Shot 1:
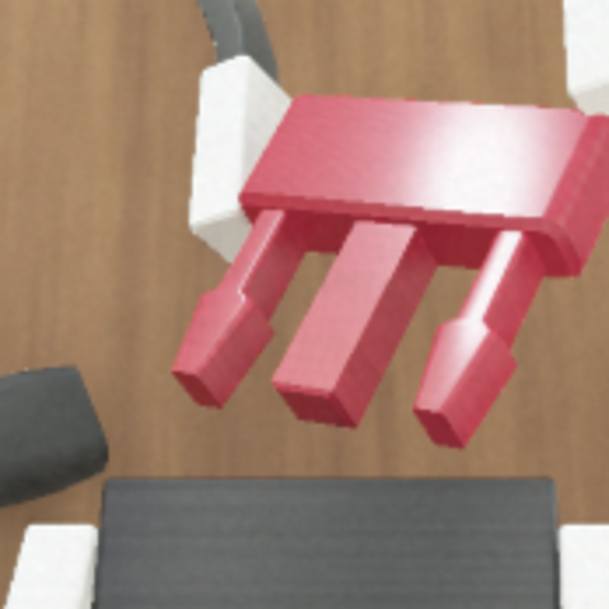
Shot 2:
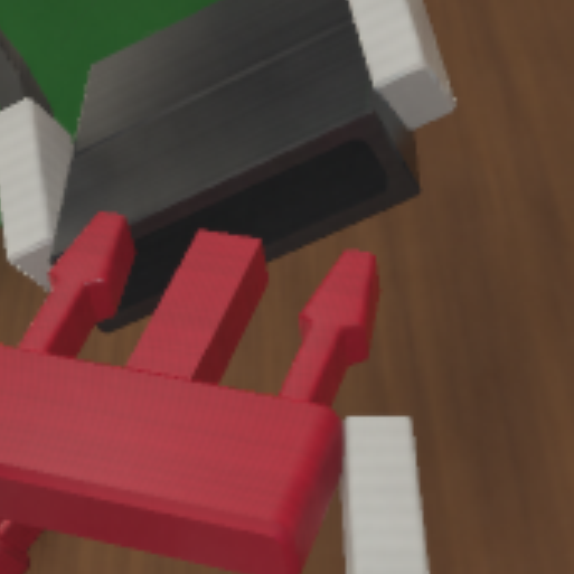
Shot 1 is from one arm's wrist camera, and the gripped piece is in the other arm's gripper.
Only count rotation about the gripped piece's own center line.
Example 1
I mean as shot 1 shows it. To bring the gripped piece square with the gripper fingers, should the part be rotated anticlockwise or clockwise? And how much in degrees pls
8.9 deg anticlockwise
